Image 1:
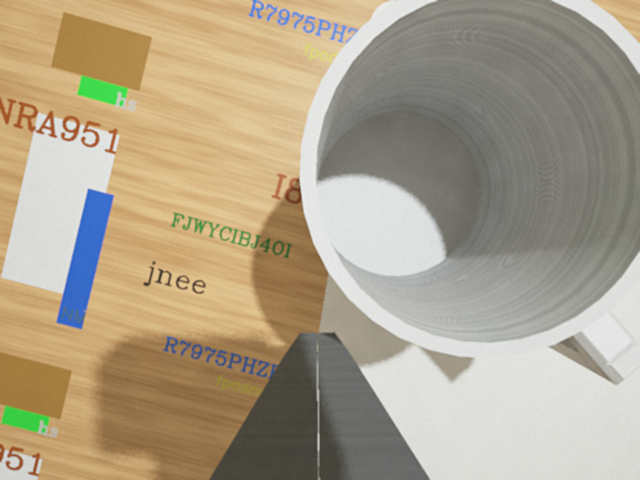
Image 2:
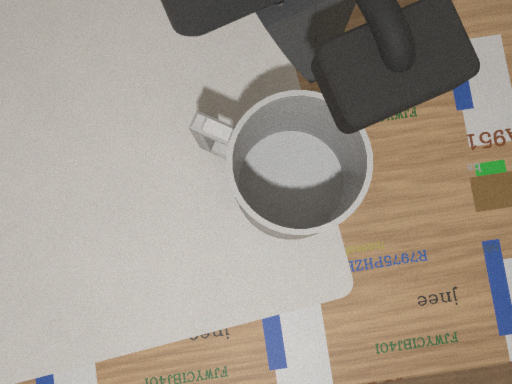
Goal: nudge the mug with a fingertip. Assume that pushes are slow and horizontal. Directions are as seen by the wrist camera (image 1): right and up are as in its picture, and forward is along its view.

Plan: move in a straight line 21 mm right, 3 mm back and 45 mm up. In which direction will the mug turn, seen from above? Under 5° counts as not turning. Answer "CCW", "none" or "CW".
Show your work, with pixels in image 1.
The push goes from [317, 342] to [380, 210].
In image 1, it goes mostly up.
The center of mass is at [429, 201]. Projected to the push's height, it's at [443, 199].
The push's line passes left of the center of mass.
Pushing up, left of the center of mass, turns it clockwise.
Answer: CW
